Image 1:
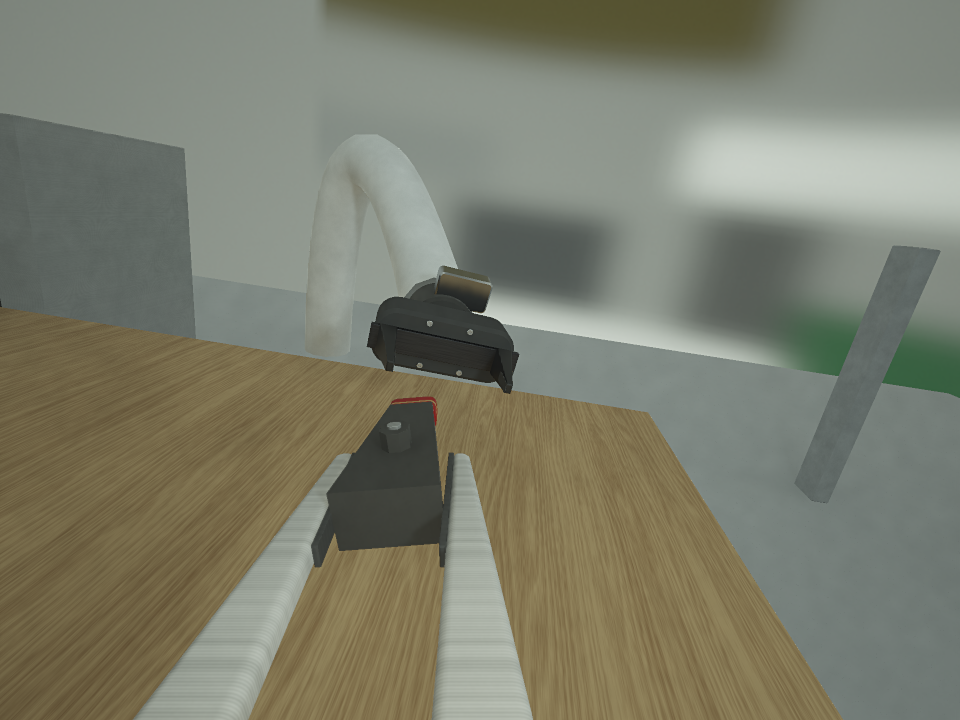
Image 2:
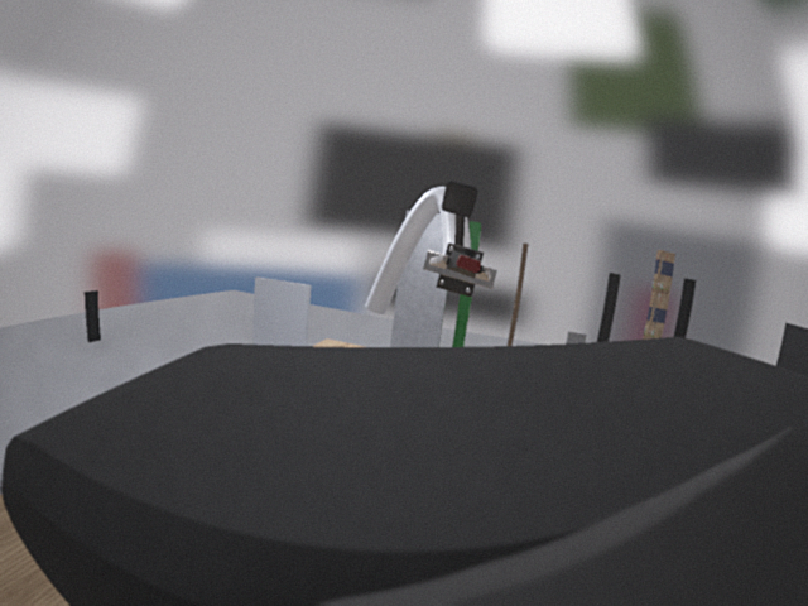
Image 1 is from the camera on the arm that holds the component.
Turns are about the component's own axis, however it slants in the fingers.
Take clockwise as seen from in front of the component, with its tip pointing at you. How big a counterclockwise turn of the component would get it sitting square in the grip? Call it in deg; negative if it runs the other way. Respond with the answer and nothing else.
4
